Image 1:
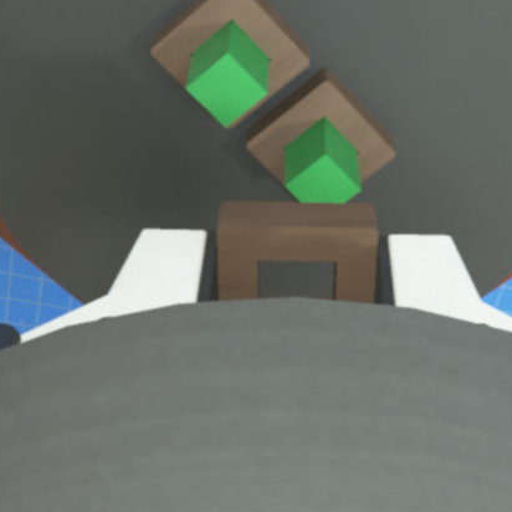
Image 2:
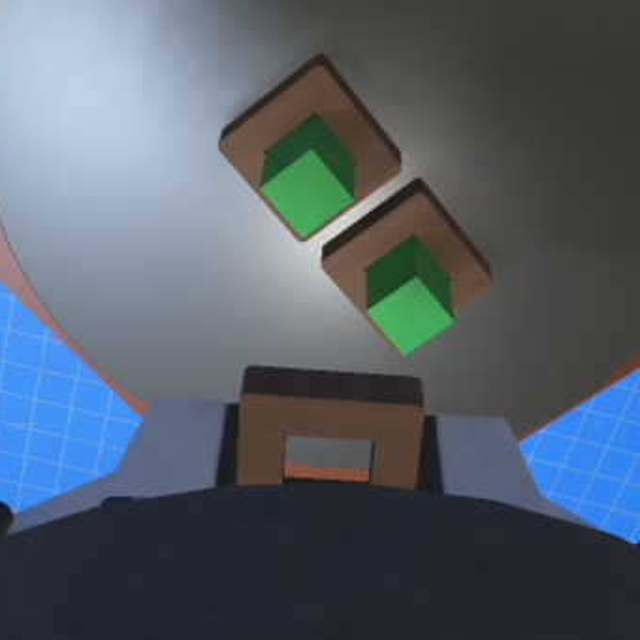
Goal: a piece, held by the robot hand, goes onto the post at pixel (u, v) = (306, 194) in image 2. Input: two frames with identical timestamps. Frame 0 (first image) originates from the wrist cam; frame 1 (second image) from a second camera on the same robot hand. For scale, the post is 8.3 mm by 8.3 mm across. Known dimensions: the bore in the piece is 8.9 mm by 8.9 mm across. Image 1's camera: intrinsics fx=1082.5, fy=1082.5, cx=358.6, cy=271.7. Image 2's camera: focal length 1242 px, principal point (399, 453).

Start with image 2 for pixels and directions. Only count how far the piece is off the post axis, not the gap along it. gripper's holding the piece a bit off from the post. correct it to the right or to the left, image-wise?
to the left
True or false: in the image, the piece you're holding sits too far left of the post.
False
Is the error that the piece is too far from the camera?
Yes
